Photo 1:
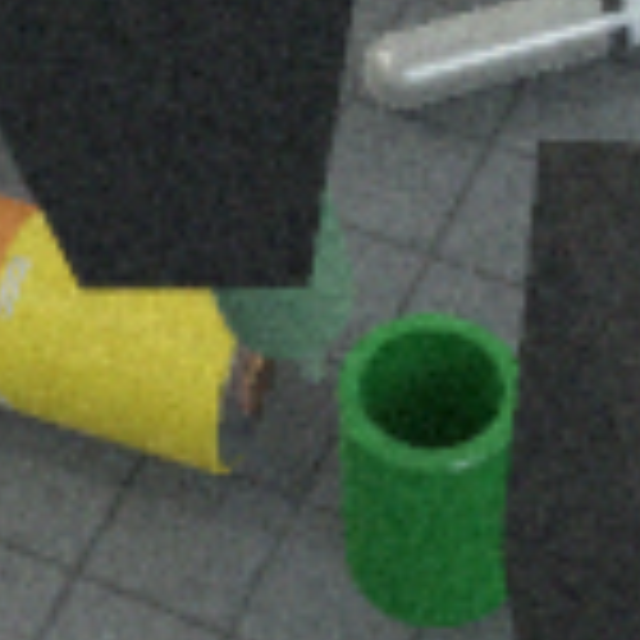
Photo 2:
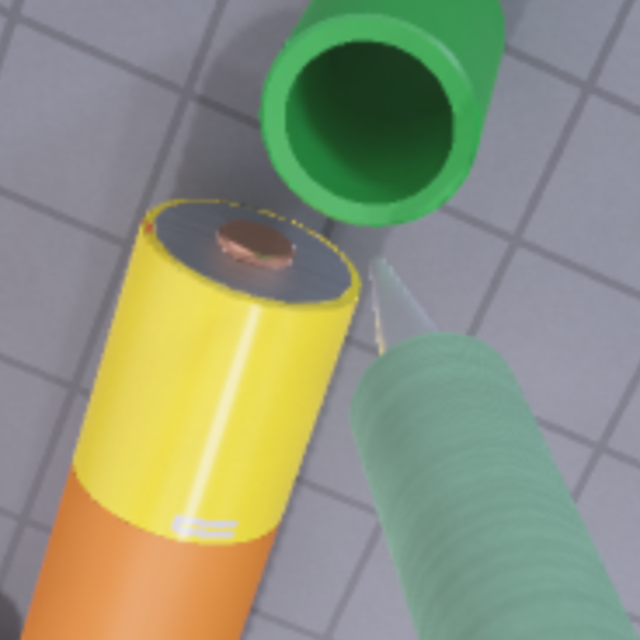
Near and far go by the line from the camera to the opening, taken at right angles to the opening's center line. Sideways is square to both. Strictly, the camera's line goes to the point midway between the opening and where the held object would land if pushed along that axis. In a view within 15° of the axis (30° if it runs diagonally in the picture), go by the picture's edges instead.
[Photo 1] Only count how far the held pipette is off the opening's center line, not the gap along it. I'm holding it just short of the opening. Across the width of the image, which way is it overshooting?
To the left.

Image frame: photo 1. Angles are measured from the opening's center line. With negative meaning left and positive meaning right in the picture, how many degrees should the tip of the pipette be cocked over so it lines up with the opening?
-4.5°

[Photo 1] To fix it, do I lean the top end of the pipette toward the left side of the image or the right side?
Right side

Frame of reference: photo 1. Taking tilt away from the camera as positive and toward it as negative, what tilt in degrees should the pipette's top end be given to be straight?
+16.8°
